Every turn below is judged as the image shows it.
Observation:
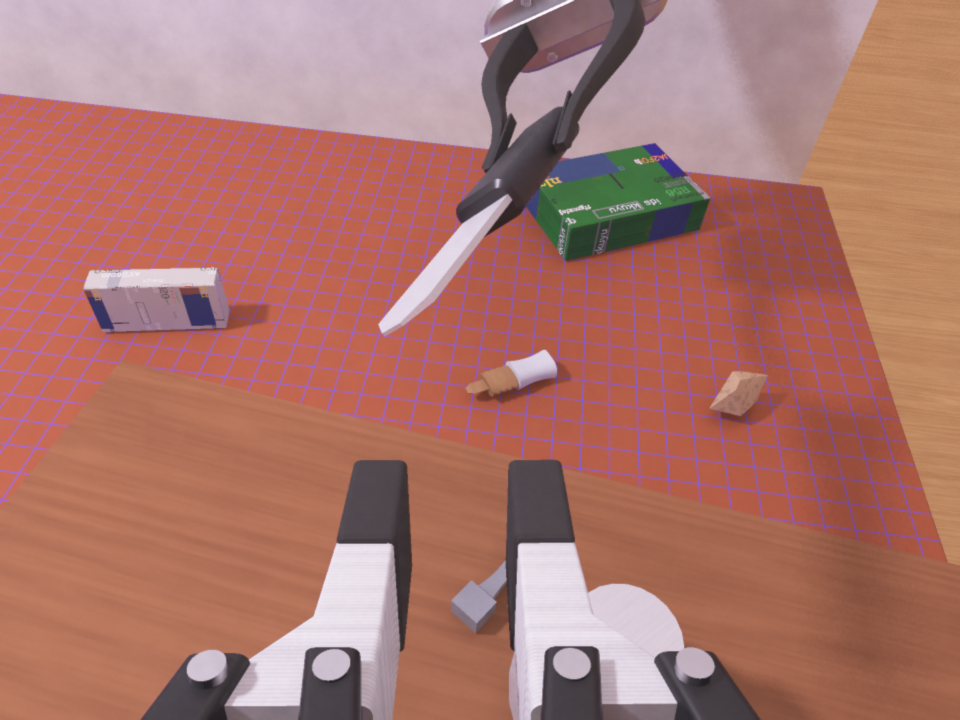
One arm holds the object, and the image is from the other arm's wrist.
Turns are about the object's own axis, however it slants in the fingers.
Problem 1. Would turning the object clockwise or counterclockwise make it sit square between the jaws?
Clockwise
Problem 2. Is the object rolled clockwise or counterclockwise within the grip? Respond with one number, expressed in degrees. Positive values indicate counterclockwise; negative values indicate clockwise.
14
